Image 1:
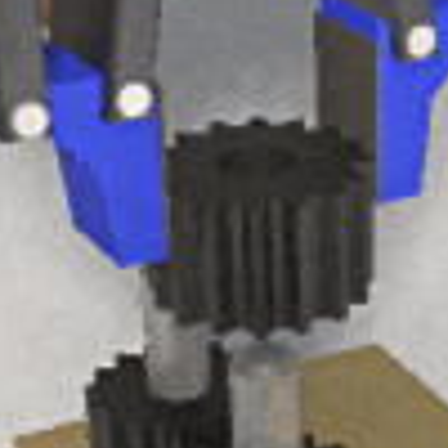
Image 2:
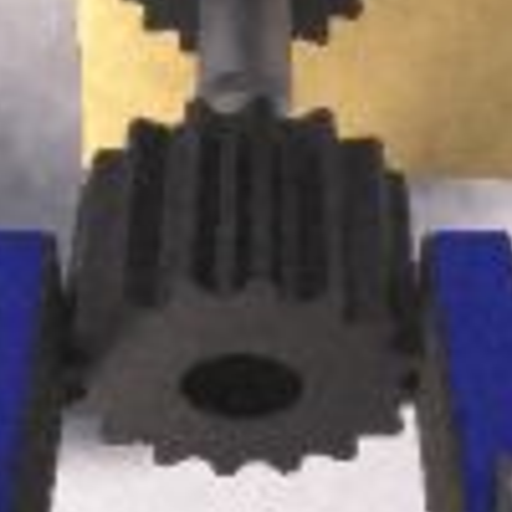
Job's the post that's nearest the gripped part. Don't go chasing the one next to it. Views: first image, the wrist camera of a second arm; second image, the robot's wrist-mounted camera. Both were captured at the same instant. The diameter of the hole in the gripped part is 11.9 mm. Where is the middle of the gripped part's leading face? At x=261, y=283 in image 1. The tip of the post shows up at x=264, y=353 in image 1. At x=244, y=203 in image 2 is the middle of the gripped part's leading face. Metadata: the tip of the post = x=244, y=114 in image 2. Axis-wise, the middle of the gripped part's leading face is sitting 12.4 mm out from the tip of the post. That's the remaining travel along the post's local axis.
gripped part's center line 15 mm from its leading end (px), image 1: x=257, y=197
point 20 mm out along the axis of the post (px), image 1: x=259, y=239
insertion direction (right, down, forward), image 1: [0.04, 0.90, 0.43]
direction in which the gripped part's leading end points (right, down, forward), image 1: [0.04, 0.89, 0.46]
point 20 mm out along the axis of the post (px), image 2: x=244, y=262
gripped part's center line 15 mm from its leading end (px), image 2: x=242, y=330
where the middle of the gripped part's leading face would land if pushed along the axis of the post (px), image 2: x=244, y=115
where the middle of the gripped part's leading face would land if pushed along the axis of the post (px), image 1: x=264, y=353
